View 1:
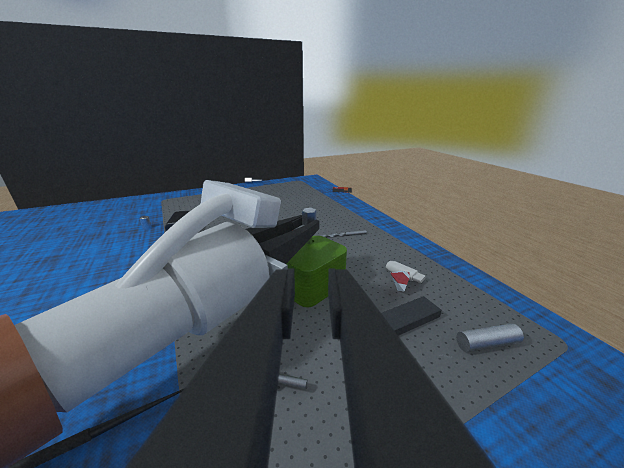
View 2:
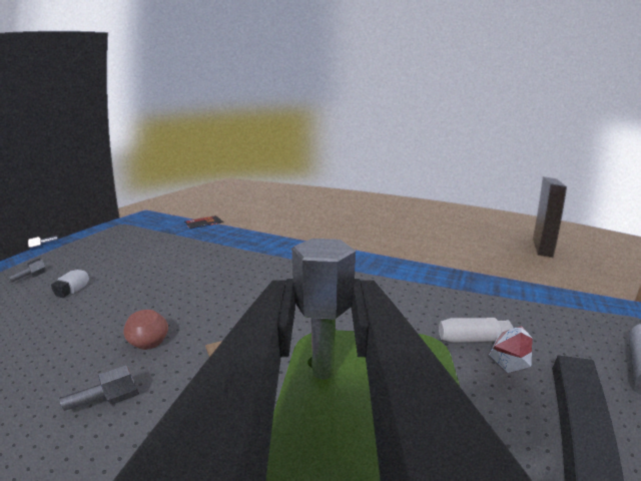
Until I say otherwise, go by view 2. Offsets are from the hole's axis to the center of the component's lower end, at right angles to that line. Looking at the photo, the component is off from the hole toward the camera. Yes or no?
Yes

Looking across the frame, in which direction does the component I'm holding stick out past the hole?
To the right.
